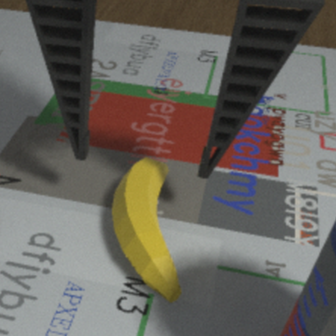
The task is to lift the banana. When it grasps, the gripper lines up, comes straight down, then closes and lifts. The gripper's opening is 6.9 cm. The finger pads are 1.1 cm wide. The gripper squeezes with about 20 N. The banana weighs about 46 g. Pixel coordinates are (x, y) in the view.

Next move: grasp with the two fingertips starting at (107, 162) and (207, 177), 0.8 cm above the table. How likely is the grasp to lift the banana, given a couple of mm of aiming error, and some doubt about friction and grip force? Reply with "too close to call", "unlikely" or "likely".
too close to call
